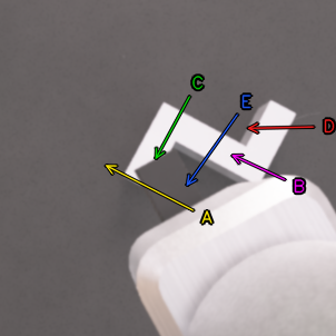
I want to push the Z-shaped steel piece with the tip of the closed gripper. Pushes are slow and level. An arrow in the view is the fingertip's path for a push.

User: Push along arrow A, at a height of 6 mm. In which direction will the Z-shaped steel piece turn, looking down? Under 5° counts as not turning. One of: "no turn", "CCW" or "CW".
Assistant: CW
